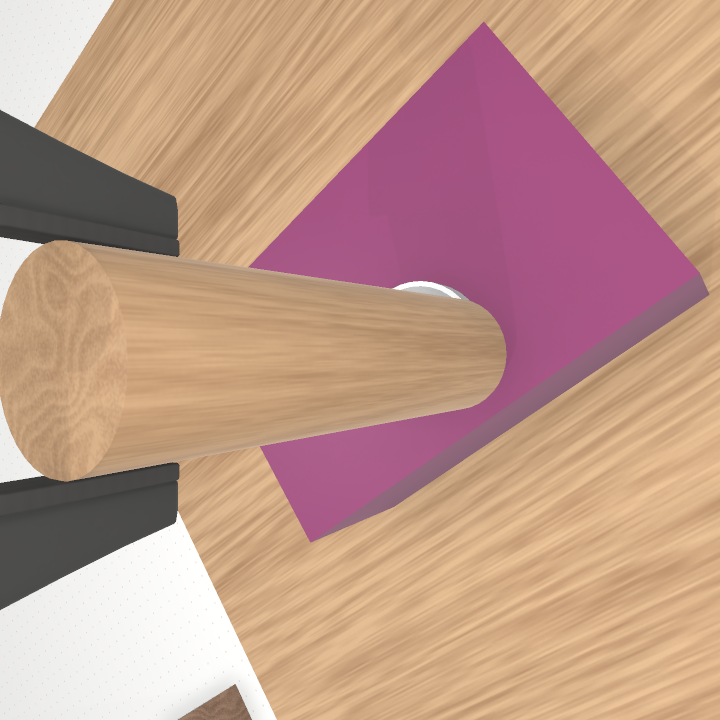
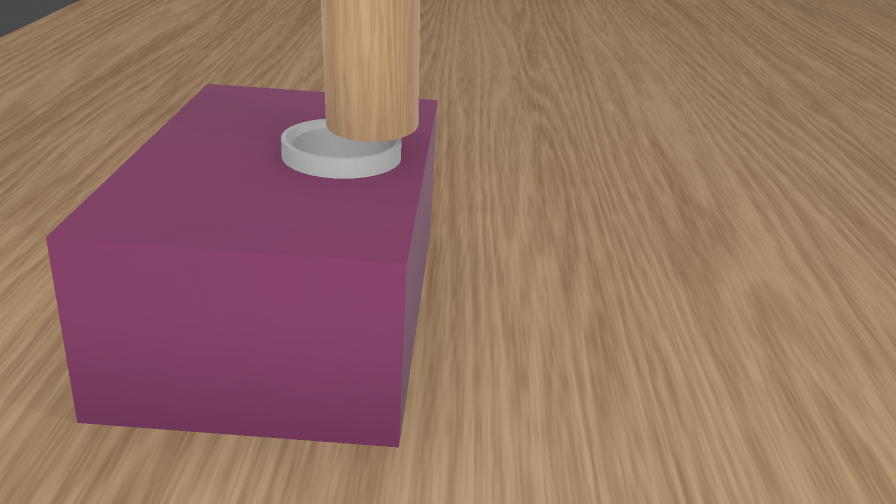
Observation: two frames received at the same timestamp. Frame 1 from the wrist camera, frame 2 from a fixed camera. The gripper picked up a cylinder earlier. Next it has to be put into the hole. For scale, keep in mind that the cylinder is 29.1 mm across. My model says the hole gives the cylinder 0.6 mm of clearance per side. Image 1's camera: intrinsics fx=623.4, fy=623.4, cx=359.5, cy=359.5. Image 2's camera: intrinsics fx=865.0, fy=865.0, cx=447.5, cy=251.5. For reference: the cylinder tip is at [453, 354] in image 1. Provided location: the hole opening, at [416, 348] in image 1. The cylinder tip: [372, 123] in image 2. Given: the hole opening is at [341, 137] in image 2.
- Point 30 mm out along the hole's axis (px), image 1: [360, 346]
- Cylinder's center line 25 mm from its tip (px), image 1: [404, 355]
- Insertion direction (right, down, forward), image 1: [0.52, 0.00, 0.85]
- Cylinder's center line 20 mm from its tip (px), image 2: [371, 62]
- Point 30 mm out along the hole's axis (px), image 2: [342, 40]
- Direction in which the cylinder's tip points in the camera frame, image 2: [-0.03, 0.86, 0.51]
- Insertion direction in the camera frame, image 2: [-0.06, 0.89, 0.45]
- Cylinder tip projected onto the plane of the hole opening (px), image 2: [372, 130]
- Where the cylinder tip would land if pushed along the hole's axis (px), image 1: [456, 354]
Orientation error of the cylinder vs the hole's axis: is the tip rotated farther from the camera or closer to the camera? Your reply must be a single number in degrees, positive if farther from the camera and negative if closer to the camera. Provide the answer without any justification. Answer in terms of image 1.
-3.6
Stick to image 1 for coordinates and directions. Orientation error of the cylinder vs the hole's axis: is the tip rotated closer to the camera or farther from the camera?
Closer
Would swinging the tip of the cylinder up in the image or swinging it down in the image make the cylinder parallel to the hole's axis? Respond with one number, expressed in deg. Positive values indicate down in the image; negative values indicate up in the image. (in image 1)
+0.9
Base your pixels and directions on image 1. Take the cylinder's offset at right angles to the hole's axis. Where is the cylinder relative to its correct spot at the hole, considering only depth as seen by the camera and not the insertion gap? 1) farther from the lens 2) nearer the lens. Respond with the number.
2
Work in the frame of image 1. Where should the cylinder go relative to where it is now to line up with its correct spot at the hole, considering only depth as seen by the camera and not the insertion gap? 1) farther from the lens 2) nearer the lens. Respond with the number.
1
